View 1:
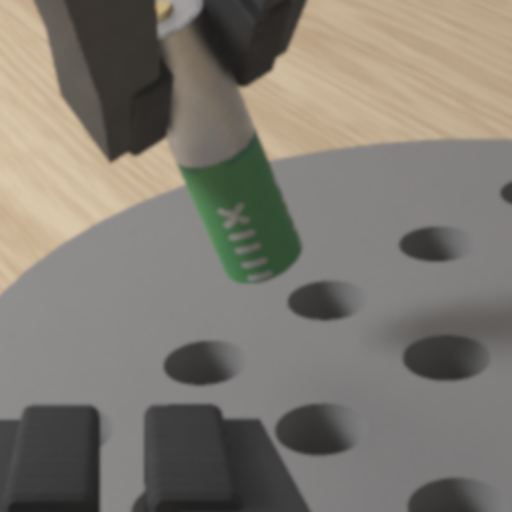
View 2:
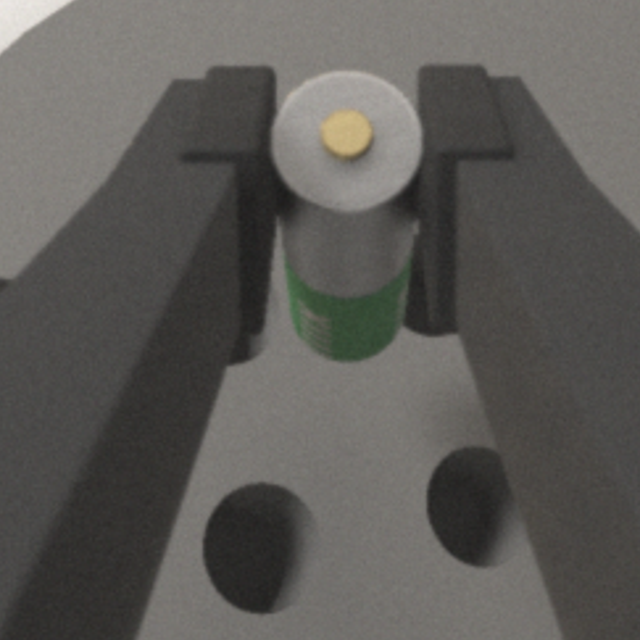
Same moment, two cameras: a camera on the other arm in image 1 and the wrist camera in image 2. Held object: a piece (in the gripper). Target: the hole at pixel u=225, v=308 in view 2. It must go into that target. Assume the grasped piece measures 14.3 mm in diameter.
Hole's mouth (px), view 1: [205, 362]
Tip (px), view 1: [264, 258]
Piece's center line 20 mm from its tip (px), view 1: [225, 167]
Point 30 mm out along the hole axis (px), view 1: [189, 213]
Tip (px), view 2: [347, 305]
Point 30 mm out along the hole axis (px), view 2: [282, 234]
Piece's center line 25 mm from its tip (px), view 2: [347, 233]
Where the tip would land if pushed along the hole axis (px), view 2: [305, 347]
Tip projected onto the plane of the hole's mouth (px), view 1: [271, 353]

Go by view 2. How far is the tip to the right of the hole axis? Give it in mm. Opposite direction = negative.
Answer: 11

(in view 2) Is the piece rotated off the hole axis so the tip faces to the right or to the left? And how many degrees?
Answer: Right, 17.2°

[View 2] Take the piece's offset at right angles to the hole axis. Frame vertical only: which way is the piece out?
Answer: Toward the bottom

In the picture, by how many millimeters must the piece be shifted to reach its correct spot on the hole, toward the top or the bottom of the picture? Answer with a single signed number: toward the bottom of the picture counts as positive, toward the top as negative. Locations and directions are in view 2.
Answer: -4 mm

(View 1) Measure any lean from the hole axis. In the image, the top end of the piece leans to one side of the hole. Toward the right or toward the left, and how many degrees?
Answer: Toward the left, 15.5°
